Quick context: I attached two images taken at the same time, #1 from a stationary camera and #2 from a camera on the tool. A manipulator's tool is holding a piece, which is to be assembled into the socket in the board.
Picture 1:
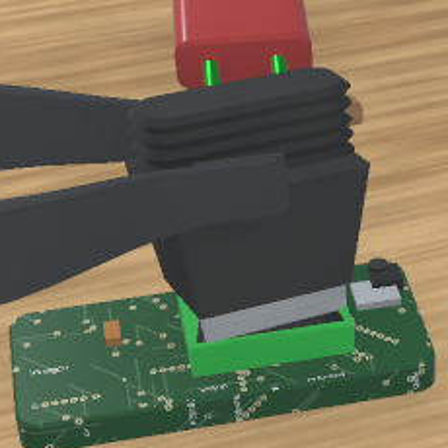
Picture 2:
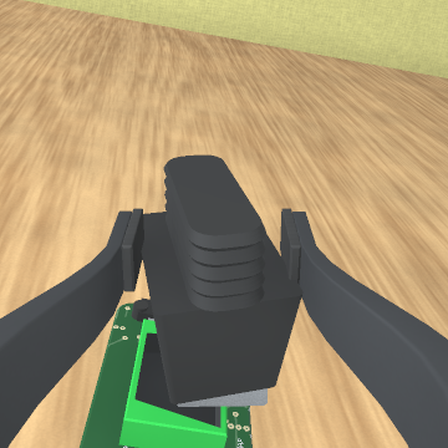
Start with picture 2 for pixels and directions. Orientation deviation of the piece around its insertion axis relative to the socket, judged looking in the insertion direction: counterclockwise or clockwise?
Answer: counterclockwise

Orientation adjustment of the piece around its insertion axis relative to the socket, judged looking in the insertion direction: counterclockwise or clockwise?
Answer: clockwise

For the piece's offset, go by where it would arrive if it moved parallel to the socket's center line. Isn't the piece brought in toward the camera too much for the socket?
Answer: Yes

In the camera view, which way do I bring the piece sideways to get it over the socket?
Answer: To the left

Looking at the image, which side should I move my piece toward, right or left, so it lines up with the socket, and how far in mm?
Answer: Left, 7.0 mm

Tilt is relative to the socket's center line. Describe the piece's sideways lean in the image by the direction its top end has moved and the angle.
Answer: Left, 11°

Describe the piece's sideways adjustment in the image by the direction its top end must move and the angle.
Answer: Right, 11°
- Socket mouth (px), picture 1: [263, 303]
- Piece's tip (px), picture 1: [260, 308]
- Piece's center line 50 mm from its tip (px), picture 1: [239, 92]
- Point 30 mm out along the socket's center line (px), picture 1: [254, 191]
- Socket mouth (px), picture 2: [181, 370]
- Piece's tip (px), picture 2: [209, 366]
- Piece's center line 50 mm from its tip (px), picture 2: [208, 189]
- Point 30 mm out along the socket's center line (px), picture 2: [202, 273]
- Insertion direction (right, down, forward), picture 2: [-0.20, 0.92, 0.33]
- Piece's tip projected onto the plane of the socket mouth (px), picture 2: [206, 378]
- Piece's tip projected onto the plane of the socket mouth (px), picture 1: [261, 322]

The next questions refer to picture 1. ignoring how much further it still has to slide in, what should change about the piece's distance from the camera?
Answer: make it farther
